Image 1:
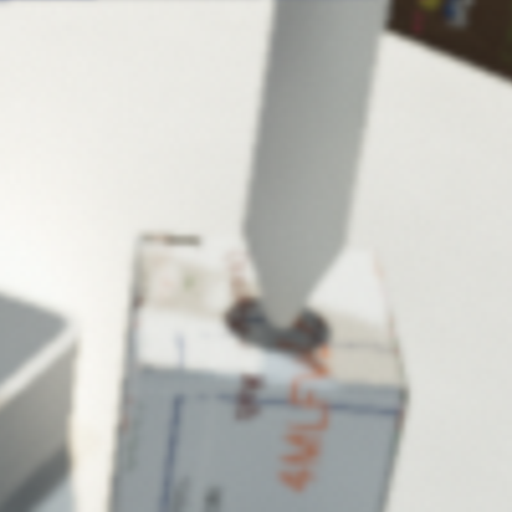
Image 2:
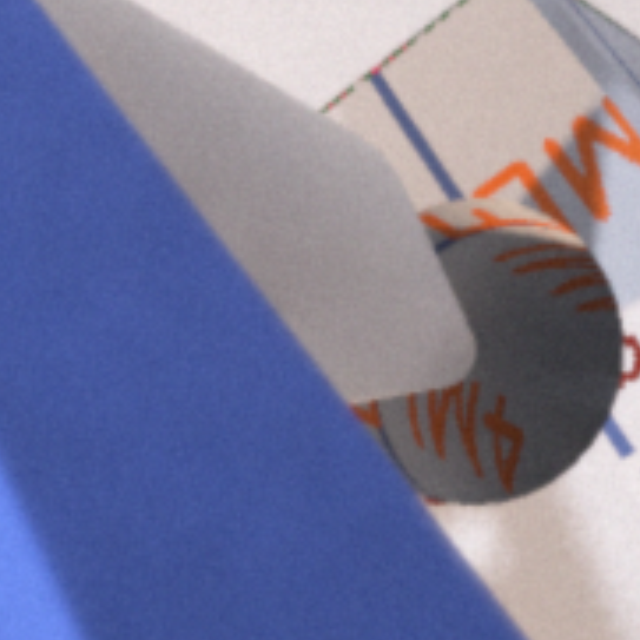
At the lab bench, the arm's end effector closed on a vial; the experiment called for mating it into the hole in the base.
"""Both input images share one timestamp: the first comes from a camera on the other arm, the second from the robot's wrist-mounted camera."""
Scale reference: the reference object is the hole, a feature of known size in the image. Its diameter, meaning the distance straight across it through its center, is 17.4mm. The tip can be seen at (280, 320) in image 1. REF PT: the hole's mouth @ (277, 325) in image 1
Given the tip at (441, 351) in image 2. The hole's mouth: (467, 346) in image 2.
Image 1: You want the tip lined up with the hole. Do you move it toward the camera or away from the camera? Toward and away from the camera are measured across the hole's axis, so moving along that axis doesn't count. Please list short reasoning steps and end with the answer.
Image 1: tip at (280, 320), hole at (277, 325)
Image 2: tip at (441, 351), hole at (467, 346)
Let g be the gap along the axis, d the offset away from image 1's camera, and s the offset to the right in image 1
s ≈ 0.3 mm
In image 1 it looks 0.9 mm out along the axis: 0.86 g + 0.5 d = 0.9
In image 2 it looks 1.0 mm across the axis (down is positive): 0.79 d - 0.61 s = 1.0
Solving: g = 0.2 mm, d = 1.5 mm
=> Toward
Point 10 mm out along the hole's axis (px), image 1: (286, 269)
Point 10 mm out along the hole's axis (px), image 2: (358, 286)
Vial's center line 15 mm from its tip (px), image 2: (274, 261)
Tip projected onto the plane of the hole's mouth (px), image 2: (442, 352)
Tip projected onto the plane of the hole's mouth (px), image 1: (280, 321)
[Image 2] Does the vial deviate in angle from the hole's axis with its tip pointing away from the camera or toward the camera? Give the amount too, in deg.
0°
